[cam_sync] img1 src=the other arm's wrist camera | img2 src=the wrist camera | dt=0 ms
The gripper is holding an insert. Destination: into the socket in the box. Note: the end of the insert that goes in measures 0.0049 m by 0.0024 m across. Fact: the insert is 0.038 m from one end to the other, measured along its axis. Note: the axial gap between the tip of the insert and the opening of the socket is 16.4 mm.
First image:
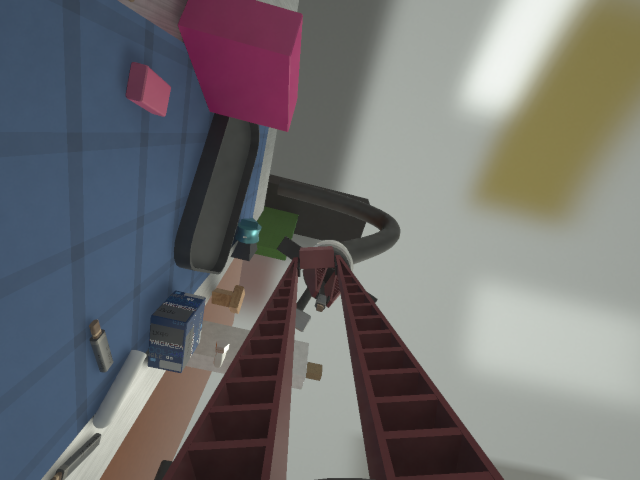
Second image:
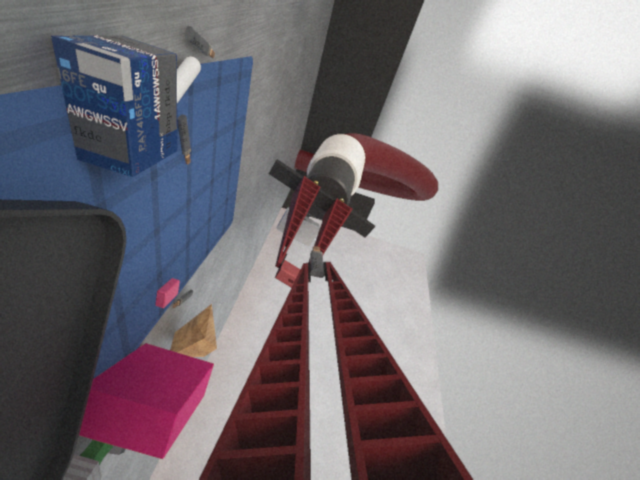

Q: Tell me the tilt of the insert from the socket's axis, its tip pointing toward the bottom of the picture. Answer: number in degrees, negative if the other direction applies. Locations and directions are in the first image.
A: -3
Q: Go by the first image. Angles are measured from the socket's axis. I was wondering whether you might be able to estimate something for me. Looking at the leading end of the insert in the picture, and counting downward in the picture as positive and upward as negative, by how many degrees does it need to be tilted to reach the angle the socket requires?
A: +3°
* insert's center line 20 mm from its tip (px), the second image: [316, 260]
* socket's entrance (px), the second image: [290, 281]
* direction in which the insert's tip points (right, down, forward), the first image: [-0.05, 0.04, -1.00]
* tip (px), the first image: [319, 309]
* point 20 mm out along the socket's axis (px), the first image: [319, 250]
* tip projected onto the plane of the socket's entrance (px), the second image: [317, 239]
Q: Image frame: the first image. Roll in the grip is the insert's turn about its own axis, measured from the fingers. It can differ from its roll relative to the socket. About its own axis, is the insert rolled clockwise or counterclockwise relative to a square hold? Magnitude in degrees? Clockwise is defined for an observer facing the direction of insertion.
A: Can't tell exactly from this view: somewhere between 36° clockwise and 7° clockwise. A closer look or another angle would help.
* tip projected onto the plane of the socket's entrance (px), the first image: [319, 318]
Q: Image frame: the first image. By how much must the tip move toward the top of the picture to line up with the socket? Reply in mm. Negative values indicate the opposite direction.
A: 39.5
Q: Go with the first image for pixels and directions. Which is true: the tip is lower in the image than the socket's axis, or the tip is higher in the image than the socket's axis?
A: lower
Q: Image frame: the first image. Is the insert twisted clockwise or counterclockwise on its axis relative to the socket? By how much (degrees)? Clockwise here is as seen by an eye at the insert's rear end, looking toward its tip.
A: Unclear from this view: somewhere between 13° counterclockwise and 43° counterclockwise. A closer look or another angle would help.
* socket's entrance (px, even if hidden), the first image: [319, 254]
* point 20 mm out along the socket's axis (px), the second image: [286, 295]
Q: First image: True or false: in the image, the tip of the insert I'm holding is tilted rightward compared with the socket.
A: False
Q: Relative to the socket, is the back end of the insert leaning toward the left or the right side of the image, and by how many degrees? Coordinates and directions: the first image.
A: Toward the right side, 4 degrees
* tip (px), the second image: [315, 248]
